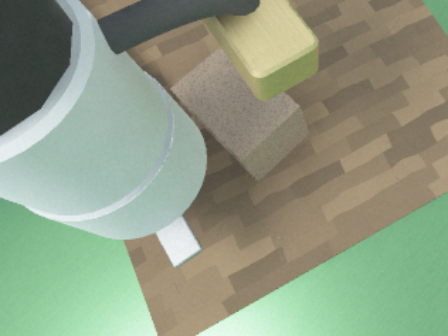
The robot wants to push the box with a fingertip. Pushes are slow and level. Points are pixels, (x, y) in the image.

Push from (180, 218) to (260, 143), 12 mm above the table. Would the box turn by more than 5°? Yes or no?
Yes
